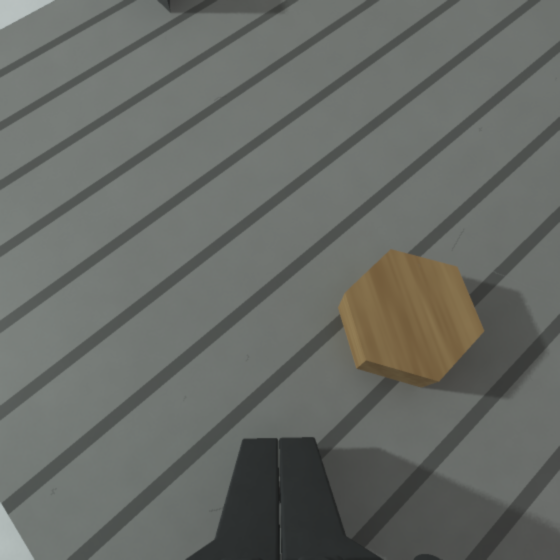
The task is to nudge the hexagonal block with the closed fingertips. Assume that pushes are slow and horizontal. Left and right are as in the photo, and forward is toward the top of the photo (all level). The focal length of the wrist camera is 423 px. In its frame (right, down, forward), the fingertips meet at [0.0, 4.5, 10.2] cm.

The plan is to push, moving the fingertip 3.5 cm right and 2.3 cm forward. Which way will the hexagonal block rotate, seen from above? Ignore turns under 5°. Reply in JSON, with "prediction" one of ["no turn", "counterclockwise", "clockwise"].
{"prediction": "counterclockwise"}

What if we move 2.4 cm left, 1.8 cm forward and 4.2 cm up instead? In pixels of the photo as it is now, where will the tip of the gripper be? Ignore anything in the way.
[132, 365]
